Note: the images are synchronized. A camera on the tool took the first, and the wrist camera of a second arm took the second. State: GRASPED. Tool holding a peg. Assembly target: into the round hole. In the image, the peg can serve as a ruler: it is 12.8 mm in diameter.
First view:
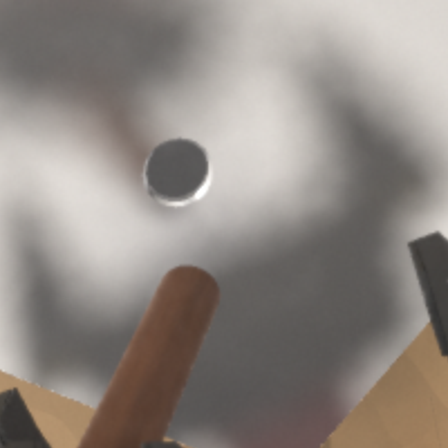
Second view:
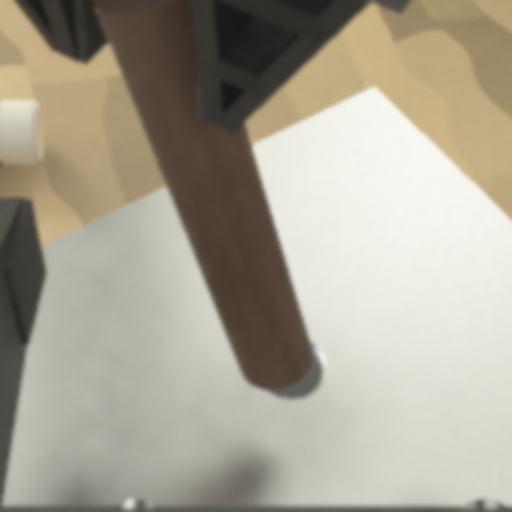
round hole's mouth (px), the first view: (177, 173)
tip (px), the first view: (189, 293)
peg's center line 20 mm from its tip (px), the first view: (164, 348)
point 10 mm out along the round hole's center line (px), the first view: (181, 193)
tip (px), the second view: (276, 358)
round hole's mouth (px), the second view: (290, 366)
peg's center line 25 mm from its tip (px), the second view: (241, 259)
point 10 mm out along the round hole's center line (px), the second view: (296, 339)
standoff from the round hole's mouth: 25.4 mm
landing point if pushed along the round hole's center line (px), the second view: (262, 427)
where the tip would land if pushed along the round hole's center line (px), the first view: (178, 236)
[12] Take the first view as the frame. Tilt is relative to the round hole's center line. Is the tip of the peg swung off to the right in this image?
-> Yes.
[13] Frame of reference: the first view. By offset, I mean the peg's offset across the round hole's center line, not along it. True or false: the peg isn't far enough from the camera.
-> False
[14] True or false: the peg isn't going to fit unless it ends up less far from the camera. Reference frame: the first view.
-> True
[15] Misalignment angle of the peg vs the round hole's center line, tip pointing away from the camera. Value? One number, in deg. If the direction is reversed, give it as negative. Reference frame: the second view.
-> -3.1
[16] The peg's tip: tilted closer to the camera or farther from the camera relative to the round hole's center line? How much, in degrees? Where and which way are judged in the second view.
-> 3.1° closer
